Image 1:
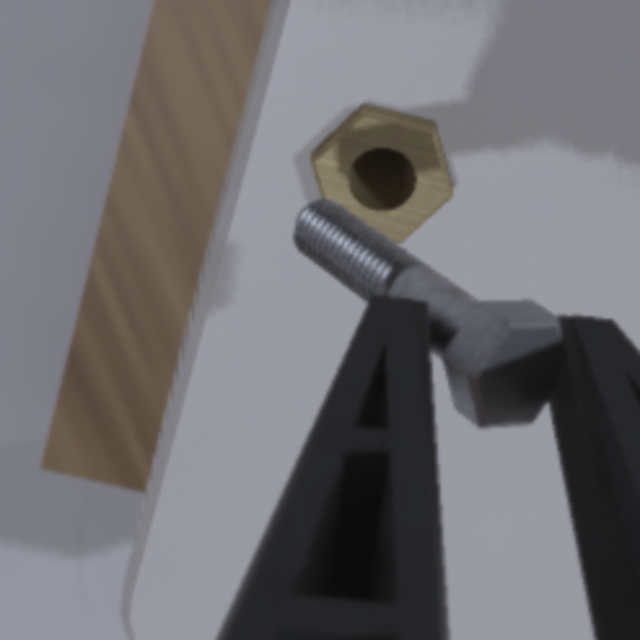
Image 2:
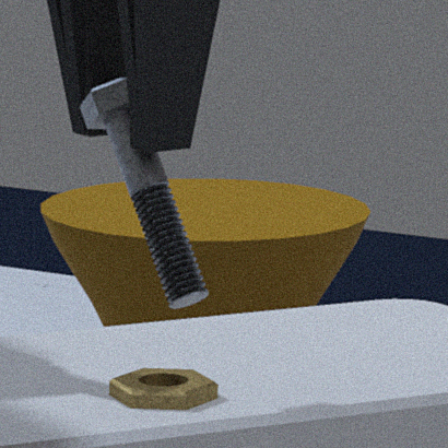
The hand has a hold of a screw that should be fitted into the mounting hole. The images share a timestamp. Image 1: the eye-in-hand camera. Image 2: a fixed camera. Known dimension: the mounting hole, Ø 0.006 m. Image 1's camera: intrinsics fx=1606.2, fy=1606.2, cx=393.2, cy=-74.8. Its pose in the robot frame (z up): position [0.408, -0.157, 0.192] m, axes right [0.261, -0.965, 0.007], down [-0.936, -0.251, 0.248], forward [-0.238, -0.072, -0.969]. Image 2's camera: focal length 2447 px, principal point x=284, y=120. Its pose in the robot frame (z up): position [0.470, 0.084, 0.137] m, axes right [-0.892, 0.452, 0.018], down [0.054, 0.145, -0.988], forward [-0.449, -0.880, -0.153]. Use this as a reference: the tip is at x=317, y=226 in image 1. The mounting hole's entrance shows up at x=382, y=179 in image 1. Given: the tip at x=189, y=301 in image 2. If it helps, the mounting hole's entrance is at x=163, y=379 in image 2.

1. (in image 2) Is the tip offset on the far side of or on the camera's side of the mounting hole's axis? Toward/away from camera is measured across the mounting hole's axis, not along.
Camera's side

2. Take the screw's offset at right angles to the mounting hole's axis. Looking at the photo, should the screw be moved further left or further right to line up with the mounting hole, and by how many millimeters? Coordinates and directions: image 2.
Further left, 3 mm

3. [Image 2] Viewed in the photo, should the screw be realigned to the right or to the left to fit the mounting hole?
Left

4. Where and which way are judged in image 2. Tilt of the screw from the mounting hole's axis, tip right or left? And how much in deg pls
20° right

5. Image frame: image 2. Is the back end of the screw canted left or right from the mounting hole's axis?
Left

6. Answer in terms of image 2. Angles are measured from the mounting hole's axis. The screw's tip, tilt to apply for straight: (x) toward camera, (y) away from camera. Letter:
y
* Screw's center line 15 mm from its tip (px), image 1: x=421, y=301
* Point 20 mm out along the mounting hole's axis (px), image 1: x=382, y=287
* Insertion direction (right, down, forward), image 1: [-0.01, -0.25, 0.97]
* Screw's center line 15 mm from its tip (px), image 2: x=147, y=183
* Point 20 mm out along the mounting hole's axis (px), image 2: x=165, y=213
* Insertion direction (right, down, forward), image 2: [-0.02, 0.99, 0.15]
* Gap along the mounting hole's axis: 11 mm
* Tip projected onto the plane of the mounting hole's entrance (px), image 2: x=188, y=389
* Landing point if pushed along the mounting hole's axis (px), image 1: x=322, y=174
